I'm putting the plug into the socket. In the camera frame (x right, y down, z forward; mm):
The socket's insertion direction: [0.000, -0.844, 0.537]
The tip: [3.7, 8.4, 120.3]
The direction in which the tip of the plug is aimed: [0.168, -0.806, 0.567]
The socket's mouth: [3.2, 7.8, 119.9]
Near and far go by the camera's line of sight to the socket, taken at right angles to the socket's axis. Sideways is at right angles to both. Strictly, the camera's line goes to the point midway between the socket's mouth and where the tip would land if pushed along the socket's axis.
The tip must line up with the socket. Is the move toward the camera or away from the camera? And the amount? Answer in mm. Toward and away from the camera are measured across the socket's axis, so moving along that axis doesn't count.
toward, 0.7 mm

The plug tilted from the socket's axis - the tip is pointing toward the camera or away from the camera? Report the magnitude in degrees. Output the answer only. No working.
away, 3°

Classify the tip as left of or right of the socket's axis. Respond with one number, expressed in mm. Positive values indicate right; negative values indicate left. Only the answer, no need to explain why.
0.4

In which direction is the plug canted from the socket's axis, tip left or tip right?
right
